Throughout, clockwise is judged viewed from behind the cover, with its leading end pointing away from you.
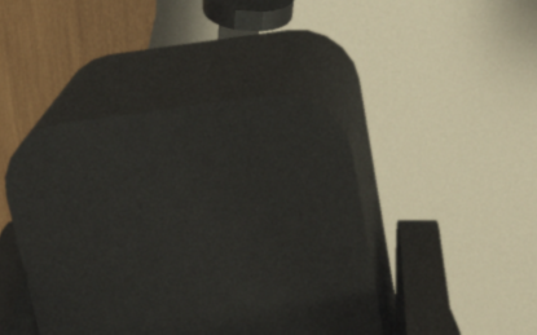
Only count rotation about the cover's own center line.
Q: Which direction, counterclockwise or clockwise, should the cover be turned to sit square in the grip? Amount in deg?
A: 9° clockwise

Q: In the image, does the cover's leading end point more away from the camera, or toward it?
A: away
